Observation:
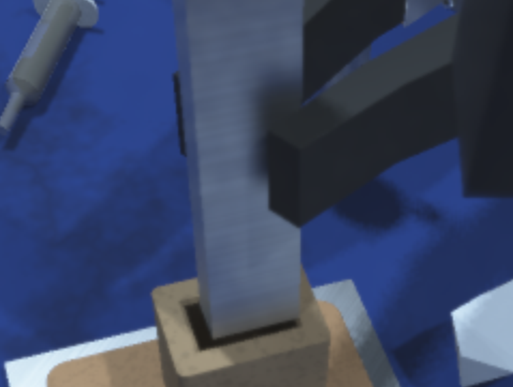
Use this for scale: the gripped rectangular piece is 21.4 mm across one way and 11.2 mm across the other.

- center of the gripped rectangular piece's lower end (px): (249, 311)
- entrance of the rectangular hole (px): (240, 313)
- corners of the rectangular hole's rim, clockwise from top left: (183, 303), (279, 280), (298, 324), (199, 349)
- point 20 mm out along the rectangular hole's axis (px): (239, 259)
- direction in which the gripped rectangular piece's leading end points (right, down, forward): [-0.01, 0.62, 0.78]
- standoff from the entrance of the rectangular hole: 1.1 mm
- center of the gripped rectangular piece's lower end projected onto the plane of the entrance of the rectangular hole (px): (249, 314)
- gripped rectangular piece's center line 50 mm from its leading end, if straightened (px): (247, 160)
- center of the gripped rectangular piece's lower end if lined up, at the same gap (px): (240, 311)
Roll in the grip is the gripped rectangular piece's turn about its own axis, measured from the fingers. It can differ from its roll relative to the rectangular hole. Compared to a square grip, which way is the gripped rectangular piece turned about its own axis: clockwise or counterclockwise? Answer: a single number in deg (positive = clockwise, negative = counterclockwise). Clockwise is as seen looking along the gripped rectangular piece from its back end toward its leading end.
29
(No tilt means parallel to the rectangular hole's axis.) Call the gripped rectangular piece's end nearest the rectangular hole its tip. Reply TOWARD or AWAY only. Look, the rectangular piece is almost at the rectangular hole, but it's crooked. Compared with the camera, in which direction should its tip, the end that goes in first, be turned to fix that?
AWAY
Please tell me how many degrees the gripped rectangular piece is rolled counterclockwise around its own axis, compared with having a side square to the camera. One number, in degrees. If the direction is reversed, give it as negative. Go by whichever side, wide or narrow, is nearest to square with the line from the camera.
15
